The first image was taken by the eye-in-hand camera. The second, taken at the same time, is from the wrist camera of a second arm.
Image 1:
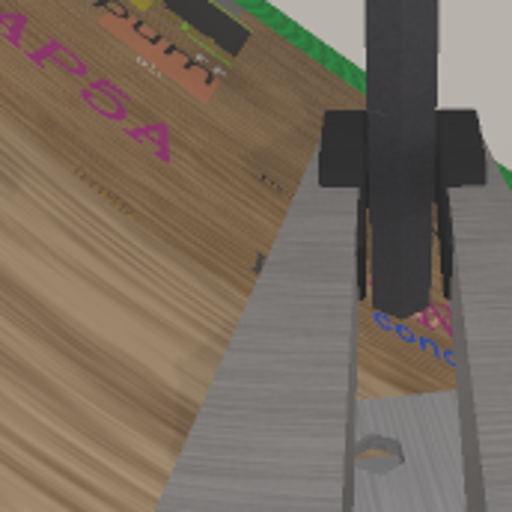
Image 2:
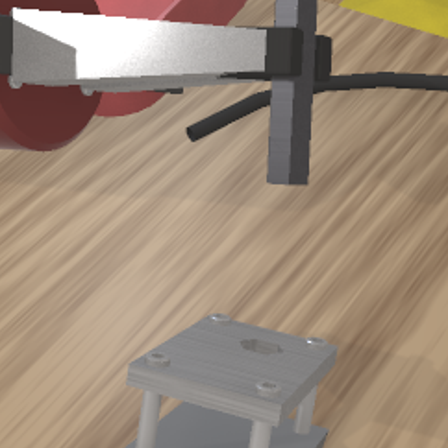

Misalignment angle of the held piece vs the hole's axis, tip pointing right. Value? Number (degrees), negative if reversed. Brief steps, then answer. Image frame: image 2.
Tip at (287, 183)
30 mm back along its center line: (292, 74)
If it were straight, that would be at (304, 75)
The difference has a component of 12.2 px left
At about 3.68 px/mm, that's 12.2 / 3.68 = 3.3 mm
Its tail end leans asin(3.3 / 30) = 6° that way, so its tip points right
So: 6

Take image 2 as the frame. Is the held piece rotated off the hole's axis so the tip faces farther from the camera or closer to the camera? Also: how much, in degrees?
closer, 6 deg
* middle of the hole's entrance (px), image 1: (377, 453)
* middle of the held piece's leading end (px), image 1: (401, 296)
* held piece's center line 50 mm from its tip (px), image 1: (401, 83)
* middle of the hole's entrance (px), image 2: (261, 346)
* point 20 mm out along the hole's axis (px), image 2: (272, 280)
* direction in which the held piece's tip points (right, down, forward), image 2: [-0.05, 1.00, 0.08]
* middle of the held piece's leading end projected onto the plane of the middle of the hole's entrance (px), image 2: (260, 350)
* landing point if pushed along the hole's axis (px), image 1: (391, 449)

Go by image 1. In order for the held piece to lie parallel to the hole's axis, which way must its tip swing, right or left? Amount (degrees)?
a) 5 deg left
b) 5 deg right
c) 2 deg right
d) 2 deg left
d
